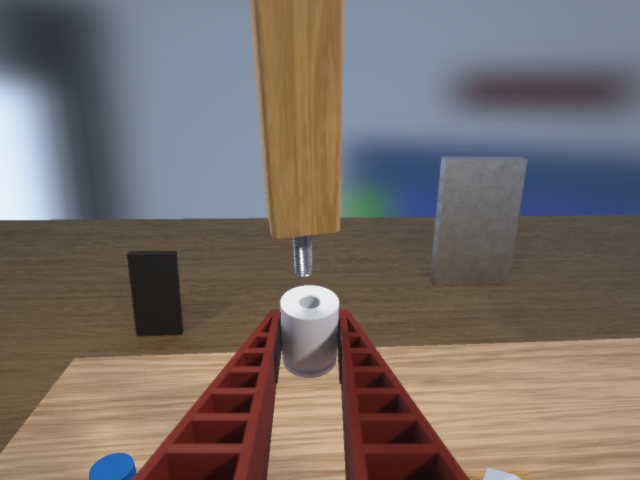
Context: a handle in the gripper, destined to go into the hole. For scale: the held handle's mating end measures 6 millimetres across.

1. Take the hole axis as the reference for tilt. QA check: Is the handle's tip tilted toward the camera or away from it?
The tip is tilted 6° away from the camera.
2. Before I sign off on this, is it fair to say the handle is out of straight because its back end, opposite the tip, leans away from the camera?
No
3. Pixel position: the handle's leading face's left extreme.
(294, 272)
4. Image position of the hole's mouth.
(309, 301)
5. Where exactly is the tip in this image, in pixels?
(303, 271)
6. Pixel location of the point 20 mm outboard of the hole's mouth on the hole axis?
(309, 251)
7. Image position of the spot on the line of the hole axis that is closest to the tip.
(309, 272)
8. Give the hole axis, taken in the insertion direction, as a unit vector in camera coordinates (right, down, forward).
[-0.01, 0.89, 0.46]
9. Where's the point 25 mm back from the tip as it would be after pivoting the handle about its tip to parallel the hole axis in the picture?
(303, 203)
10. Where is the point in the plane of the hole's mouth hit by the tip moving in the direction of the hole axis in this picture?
(303, 301)
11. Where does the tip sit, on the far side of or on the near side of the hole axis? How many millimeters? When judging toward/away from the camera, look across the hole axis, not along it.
0.3 mm to the far side
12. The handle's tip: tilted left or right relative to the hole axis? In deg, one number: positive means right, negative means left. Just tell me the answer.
1
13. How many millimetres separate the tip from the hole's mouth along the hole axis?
12.0 mm
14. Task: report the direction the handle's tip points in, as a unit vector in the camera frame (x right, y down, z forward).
[0.01, 0.83, 0.56]
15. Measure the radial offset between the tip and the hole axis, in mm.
2.2
